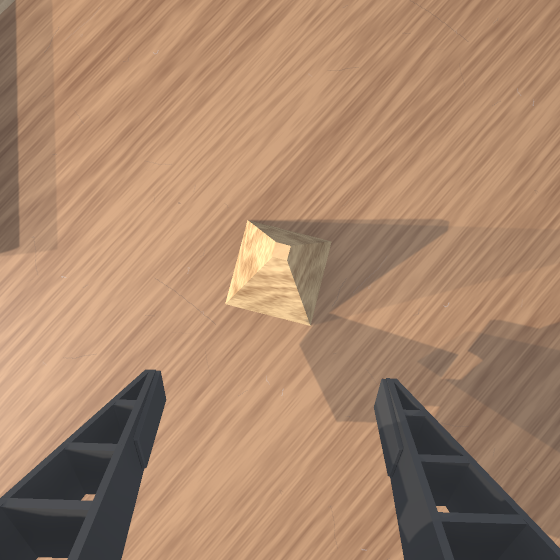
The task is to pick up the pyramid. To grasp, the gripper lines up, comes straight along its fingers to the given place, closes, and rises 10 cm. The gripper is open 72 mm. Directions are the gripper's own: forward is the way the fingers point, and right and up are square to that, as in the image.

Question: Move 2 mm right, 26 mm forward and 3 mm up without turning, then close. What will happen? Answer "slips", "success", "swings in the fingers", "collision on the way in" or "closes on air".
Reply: closes on air
